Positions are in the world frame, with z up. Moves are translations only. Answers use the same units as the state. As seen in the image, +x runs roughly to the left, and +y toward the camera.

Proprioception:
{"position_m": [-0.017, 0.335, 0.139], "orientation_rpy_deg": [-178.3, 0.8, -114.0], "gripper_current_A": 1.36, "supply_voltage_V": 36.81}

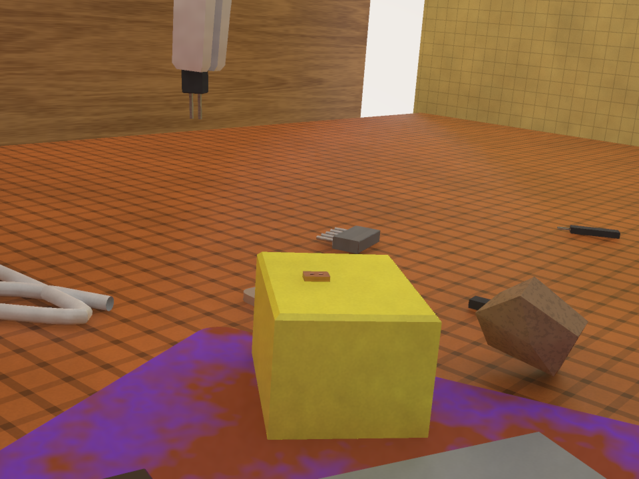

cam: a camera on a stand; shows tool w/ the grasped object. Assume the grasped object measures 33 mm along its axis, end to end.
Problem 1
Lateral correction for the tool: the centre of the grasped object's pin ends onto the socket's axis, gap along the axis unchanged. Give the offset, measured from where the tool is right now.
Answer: [-0.035, 0.004, 0.000]
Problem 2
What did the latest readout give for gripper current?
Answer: 1.36 A
